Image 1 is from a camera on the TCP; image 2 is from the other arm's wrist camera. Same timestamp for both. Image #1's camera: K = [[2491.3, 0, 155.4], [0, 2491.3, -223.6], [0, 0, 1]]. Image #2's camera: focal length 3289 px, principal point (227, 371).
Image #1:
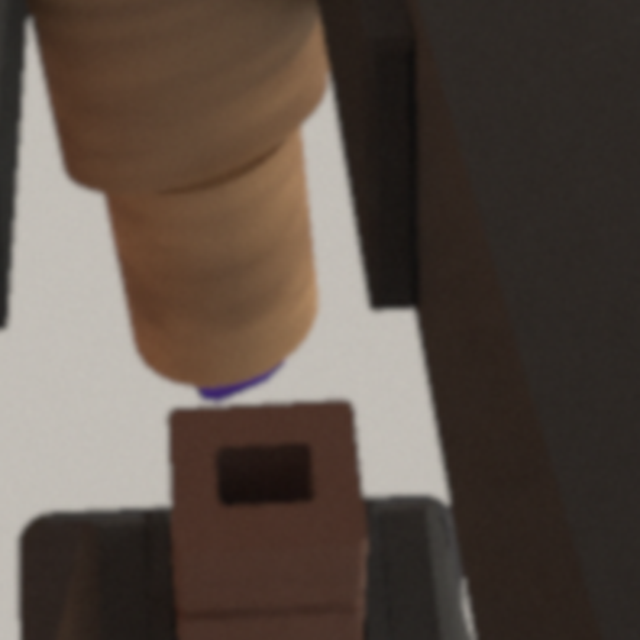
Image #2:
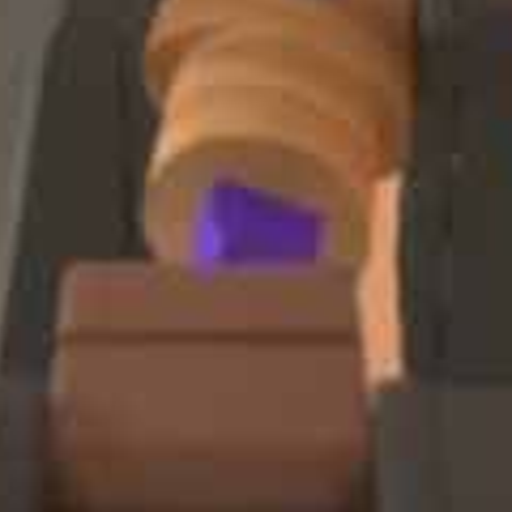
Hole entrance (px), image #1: (265, 474)
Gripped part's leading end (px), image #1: (235, 377)
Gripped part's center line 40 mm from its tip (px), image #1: (181, 18)
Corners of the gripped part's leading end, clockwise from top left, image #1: (202, 374), (253, 352), (268, 381), (216, 403)
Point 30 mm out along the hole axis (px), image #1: (262, 242)
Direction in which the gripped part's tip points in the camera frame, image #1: [0.10, 0.69, 0.72]
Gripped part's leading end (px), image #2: (249, 278)
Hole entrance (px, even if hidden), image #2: (210, 375)
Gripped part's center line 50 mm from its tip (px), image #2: (290, 21)
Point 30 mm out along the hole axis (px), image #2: (211, 178)
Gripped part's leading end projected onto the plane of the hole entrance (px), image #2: (252, 375)
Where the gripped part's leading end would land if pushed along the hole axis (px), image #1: (237, 476)
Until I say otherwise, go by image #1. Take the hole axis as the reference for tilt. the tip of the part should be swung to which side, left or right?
left
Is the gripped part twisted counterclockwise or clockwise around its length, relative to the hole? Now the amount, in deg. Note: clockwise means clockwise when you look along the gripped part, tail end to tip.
Counterclockwise, 21°
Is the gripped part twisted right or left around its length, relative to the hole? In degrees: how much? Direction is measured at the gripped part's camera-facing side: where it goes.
Right, 21°
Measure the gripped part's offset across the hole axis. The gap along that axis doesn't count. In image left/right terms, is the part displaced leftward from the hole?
Yes
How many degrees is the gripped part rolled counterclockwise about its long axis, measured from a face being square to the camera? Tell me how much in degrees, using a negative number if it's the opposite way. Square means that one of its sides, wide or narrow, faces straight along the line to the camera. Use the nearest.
16
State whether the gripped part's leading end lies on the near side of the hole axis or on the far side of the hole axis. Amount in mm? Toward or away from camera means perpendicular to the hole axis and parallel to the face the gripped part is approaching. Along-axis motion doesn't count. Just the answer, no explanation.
Near side, 0.1 mm
